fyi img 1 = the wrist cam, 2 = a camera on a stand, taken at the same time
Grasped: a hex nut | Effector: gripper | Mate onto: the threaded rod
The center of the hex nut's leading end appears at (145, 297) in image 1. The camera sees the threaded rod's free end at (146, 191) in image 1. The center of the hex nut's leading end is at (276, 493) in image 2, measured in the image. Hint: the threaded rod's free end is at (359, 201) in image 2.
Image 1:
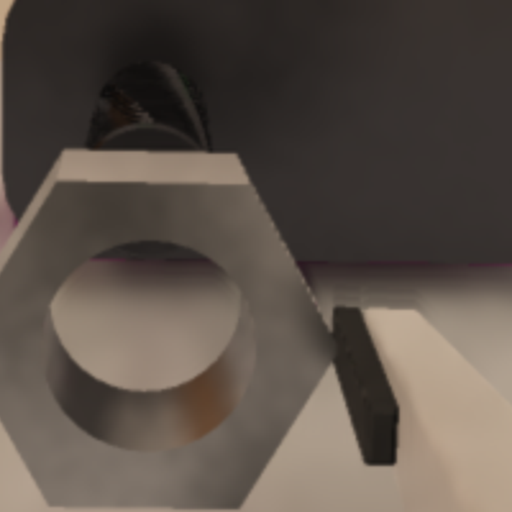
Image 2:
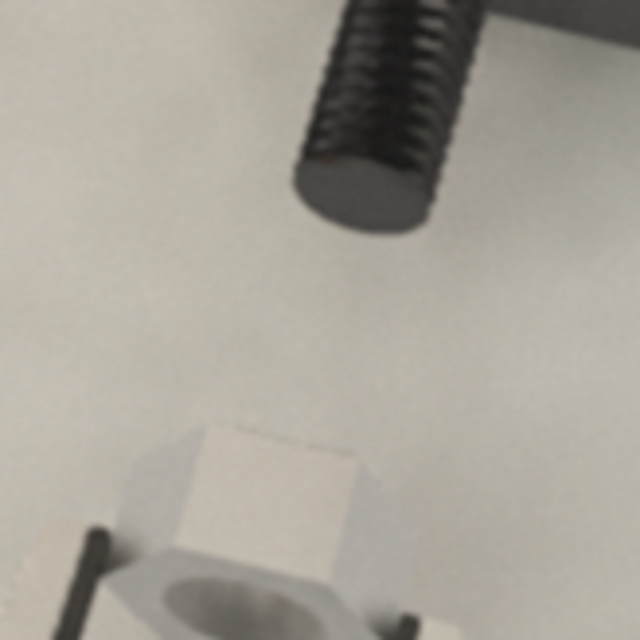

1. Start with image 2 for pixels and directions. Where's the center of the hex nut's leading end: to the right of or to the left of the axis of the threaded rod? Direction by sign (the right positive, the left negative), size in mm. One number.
0.3
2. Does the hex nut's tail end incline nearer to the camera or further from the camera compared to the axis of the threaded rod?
nearer
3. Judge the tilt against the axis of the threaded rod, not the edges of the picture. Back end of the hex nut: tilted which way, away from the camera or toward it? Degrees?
Toward the camera, 4°
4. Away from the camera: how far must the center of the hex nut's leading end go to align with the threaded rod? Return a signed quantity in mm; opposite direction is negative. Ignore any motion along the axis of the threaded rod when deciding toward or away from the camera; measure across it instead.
0.0
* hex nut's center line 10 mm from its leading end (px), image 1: (148, 332)
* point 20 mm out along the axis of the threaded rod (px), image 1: (144, 246)
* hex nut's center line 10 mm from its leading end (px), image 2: (253, 583)
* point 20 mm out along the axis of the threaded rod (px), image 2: (310, 367)
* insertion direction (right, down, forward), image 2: [0.28, -0.83, 0.48]
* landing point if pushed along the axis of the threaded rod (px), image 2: (362, 202)
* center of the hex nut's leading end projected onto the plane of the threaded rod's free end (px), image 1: (149, 192)
